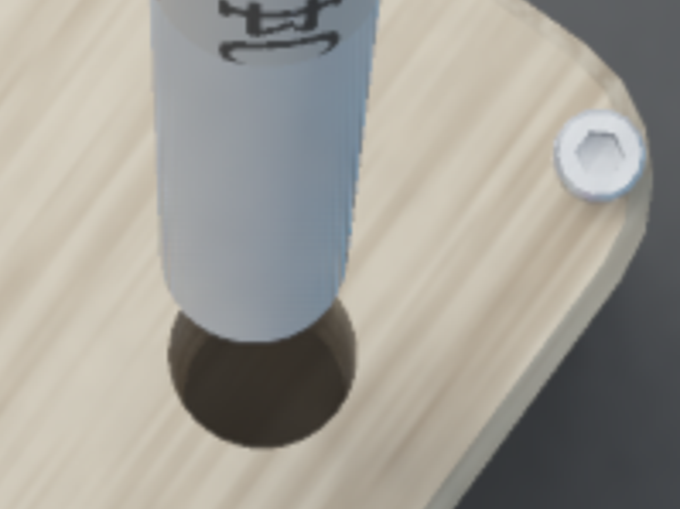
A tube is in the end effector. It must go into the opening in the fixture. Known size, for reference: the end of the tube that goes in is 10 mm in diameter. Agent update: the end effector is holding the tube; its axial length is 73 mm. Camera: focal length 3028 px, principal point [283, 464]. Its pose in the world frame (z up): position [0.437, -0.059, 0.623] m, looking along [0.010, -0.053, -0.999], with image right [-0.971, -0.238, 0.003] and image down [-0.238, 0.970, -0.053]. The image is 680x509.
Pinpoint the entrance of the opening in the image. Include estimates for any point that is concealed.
[262, 354]
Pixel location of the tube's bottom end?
[253, 260]
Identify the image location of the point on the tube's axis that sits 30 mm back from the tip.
[263, 17]
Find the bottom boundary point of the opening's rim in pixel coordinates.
[262, 449]
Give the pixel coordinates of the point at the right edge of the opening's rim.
[357, 354]
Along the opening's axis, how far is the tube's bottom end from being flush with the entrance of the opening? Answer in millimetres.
Can't tell exactly when looking along the axis: about 8 to 27 mm. A look from the side would settle it.
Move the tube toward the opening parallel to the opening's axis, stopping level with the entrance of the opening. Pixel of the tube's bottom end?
[256, 301]
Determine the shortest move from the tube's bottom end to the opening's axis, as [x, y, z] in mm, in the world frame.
[-1.2, 3.0, 0.0]
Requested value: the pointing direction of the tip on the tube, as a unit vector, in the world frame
[-0.04, 0.24, -0.97]
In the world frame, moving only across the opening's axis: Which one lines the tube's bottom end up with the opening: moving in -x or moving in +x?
-x
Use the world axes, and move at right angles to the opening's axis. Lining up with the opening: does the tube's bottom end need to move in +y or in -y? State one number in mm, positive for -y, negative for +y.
-3.0
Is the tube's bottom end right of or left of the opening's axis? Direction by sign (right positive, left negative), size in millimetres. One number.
-0.4
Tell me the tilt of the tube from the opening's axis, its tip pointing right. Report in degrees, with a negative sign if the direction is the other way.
-1
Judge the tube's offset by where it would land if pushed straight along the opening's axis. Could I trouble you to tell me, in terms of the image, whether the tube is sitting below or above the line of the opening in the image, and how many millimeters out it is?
Above, 3.2 mm
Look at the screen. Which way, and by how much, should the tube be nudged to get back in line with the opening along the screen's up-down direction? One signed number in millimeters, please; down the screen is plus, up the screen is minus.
+3.2 mm
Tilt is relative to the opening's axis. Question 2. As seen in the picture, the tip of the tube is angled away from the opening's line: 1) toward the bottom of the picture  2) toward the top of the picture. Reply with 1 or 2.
1
